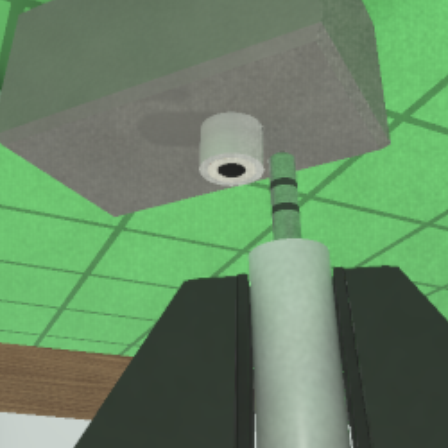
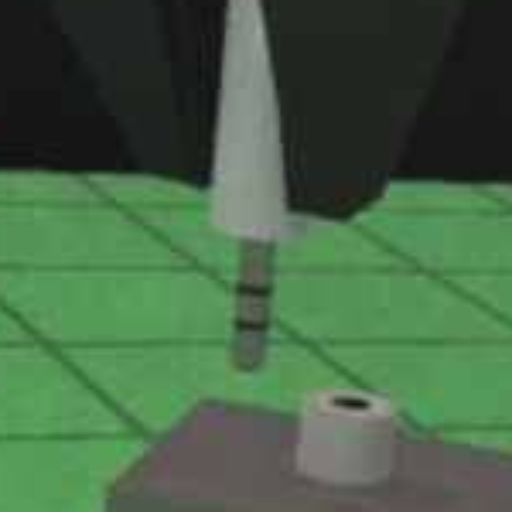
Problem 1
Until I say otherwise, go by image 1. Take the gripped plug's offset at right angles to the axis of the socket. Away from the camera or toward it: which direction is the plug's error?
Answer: Toward the camera.
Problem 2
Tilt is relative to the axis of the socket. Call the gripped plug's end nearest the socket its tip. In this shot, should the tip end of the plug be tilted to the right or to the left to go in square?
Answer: It should be tilted to the right.
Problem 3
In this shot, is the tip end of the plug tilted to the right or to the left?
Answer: It's tilted to the left.
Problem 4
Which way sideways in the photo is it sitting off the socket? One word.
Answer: right
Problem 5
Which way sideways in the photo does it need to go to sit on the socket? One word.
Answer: left
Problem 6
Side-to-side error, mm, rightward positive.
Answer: 7 mm
